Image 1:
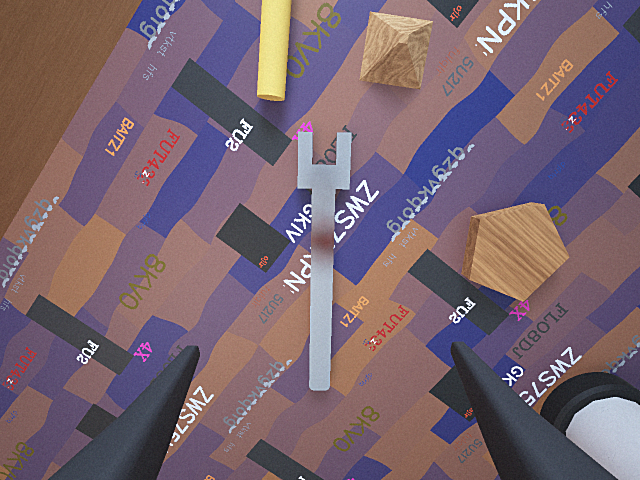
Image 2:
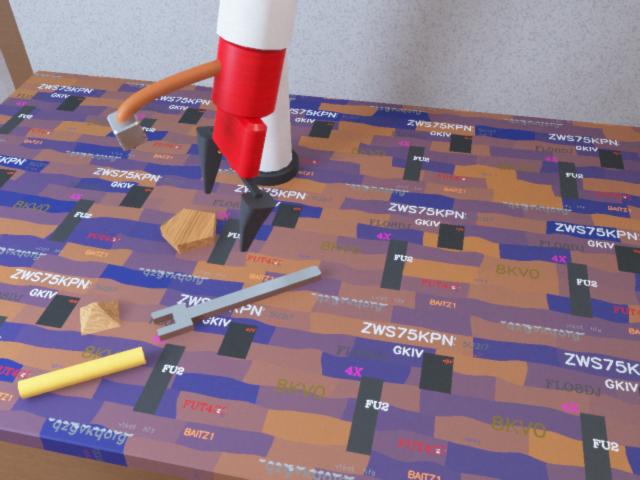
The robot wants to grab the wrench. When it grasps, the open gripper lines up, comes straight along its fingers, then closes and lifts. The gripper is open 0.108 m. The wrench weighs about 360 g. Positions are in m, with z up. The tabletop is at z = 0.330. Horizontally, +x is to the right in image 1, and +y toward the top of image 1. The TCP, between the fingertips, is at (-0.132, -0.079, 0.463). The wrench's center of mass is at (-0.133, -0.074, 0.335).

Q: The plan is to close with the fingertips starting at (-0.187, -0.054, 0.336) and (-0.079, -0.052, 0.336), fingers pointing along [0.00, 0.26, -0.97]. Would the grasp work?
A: Yes.
